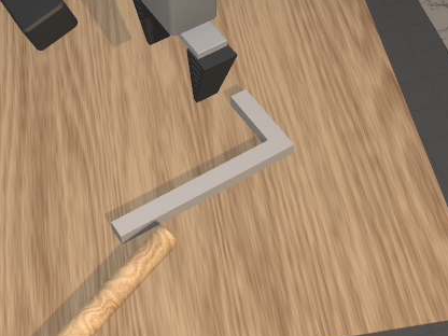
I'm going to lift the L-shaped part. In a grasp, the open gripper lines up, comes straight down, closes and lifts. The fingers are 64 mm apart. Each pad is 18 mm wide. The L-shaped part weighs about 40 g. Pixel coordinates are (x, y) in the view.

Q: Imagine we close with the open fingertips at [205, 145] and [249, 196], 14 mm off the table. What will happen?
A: The fingers miss it, and close on air.
